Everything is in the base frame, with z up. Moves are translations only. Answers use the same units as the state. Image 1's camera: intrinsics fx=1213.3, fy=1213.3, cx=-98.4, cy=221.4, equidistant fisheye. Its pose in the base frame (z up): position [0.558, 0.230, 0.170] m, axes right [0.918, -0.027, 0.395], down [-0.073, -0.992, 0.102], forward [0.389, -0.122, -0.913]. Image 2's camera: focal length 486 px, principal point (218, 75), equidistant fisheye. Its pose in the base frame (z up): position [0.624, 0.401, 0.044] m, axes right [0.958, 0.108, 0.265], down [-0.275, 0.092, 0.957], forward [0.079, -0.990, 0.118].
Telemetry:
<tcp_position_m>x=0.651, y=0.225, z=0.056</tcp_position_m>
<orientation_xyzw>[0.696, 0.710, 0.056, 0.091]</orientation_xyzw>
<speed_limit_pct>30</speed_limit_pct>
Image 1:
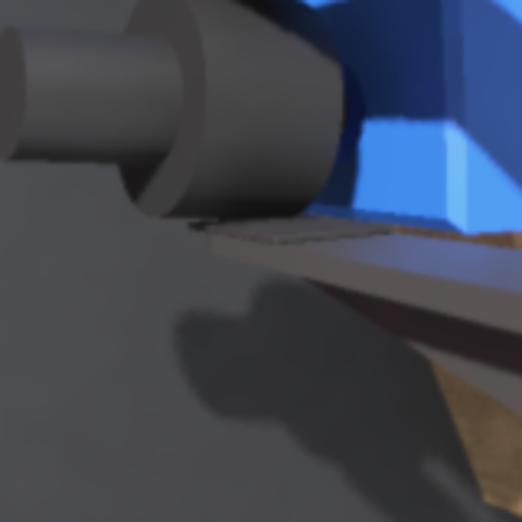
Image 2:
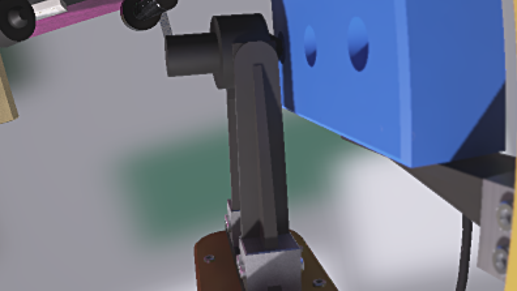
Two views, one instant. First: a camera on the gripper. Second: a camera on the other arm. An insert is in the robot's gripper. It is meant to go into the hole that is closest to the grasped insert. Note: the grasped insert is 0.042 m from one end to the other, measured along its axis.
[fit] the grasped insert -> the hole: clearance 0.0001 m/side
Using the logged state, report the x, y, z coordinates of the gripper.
x=0.651, y=0.225, z=0.056
